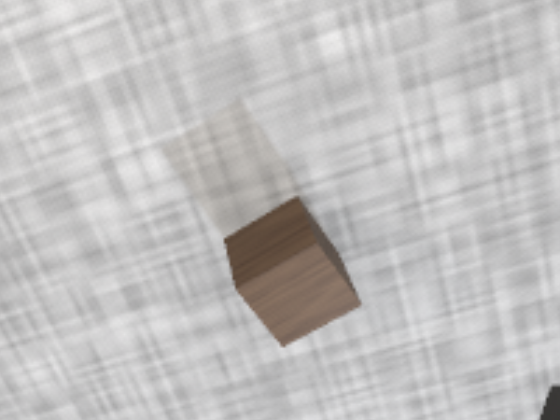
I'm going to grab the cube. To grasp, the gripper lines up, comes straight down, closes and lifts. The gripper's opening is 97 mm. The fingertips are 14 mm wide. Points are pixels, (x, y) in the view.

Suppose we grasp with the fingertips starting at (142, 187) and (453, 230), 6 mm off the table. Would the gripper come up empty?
Yes.
